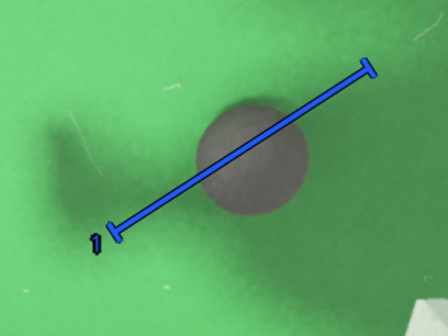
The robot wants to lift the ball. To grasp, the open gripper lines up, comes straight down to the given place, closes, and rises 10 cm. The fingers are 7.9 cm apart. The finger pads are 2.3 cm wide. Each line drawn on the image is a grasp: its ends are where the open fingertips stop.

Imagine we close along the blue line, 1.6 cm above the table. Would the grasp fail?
No
